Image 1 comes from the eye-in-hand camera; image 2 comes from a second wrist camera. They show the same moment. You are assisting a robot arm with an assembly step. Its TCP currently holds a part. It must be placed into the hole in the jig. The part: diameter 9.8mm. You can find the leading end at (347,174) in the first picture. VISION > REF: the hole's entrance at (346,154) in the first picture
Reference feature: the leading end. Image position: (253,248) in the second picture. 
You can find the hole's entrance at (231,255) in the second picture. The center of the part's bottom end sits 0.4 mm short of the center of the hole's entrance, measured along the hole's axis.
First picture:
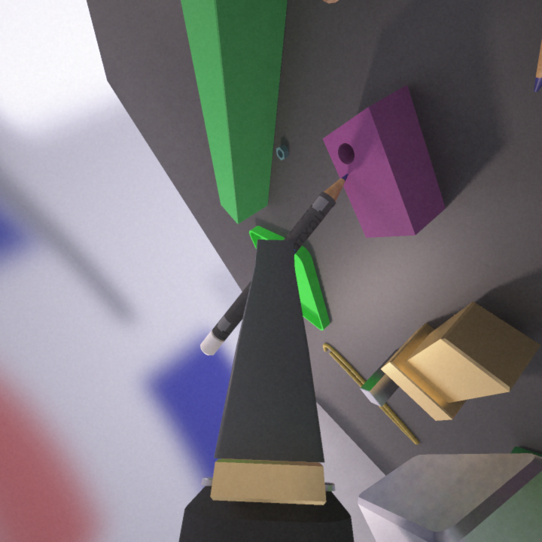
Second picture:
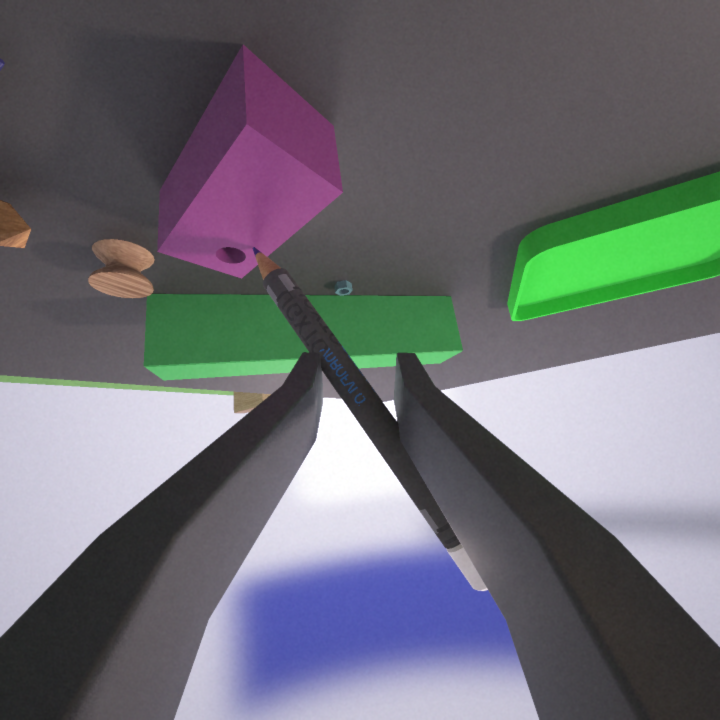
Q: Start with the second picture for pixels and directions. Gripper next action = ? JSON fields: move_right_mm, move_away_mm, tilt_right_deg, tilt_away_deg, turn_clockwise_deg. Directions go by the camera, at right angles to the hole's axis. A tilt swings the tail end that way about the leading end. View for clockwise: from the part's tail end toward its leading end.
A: {"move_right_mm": -7.8, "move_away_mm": 6.3, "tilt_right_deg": -26, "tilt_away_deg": 11, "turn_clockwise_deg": 0}
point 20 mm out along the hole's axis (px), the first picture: (317,172)
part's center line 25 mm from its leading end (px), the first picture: (316,212)
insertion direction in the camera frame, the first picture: [0.77, -0.57, 0.29]
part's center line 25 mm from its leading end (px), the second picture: (290,300)
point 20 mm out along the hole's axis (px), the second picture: (232,305)
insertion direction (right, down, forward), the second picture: [-0.13, -0.96, 0.26]
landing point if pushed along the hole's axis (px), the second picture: (253,247)
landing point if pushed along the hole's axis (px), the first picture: (348,173)
